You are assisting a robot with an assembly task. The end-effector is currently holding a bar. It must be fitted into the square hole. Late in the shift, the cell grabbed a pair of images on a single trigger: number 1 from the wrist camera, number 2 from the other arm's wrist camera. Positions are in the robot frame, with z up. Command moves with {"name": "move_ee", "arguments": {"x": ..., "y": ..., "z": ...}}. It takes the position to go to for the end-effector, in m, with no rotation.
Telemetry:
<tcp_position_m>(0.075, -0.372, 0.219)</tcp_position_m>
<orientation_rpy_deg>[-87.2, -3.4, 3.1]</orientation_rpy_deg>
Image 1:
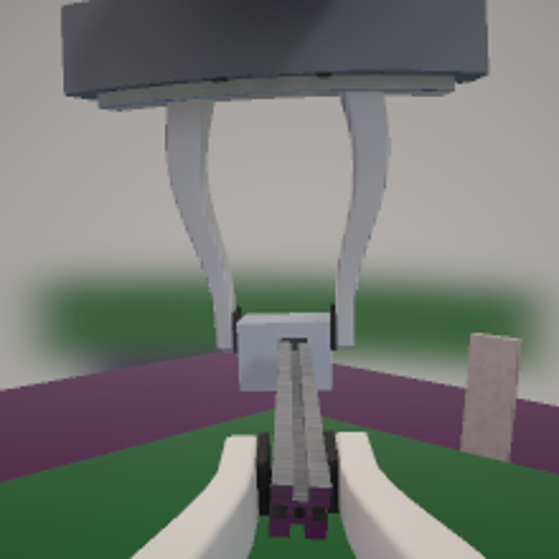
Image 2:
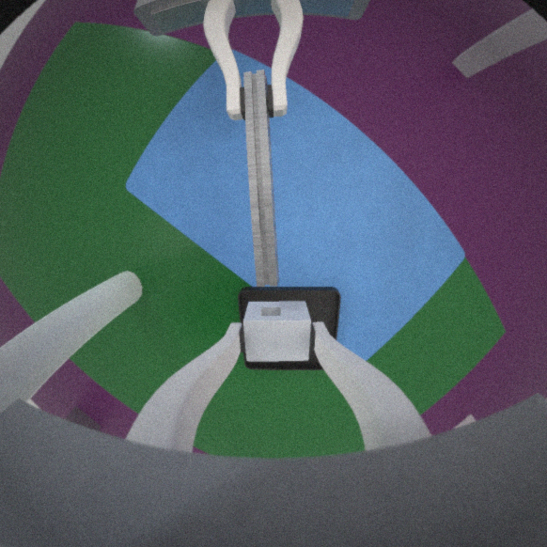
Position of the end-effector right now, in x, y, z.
(0.075, -0.372, 0.219)
